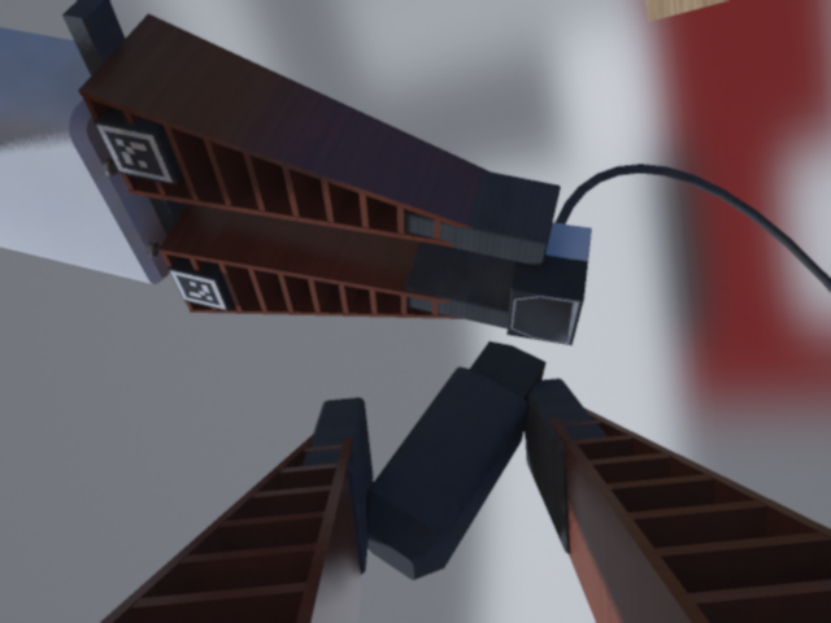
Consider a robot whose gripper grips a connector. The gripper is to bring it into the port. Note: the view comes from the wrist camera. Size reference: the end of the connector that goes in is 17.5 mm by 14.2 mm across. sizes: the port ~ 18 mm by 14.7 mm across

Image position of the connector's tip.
(514, 368)
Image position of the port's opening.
(543, 319)
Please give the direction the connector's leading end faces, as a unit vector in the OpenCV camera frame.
[0.55, -0.67, 0.50]
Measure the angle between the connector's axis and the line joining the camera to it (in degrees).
58.7 degrees
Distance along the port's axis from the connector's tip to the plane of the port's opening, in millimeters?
19.0 mm
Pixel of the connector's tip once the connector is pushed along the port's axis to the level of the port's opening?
(525, 304)
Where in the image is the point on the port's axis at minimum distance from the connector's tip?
(533, 383)
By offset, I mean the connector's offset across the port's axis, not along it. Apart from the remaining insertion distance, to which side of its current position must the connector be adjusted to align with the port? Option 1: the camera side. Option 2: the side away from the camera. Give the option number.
2
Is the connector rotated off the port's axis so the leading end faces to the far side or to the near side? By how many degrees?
Far side, 3.1 degrees
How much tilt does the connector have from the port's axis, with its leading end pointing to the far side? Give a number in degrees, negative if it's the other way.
3.1
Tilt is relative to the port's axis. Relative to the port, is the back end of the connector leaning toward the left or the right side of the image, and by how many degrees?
Toward the left side, 20.0 degrees
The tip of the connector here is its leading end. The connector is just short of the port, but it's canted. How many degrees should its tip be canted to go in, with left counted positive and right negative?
+20.0°
